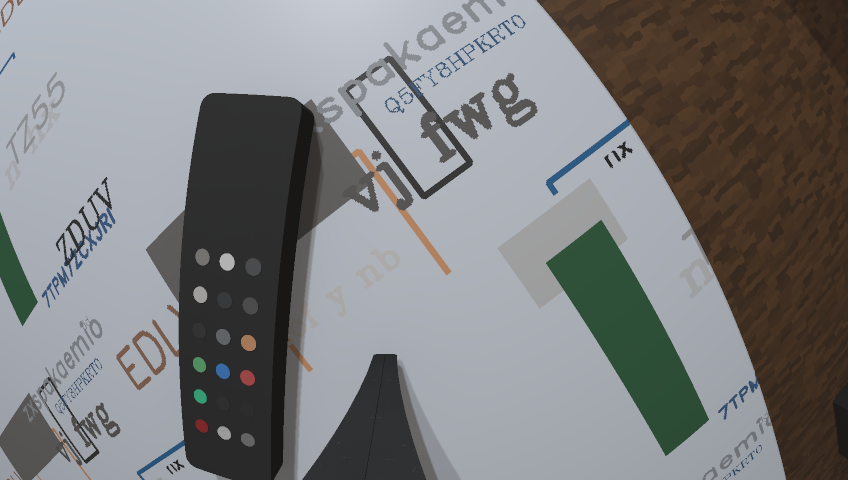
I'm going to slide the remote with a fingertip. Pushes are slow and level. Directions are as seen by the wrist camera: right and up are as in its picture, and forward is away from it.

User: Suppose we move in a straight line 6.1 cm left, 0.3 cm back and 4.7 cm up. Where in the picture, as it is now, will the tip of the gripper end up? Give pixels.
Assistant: (244, 248)

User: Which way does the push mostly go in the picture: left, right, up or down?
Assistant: left

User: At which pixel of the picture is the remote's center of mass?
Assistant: (234, 304)

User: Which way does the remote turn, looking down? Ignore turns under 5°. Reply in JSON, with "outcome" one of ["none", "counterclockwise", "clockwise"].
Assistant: {"outcome": "counterclockwise"}
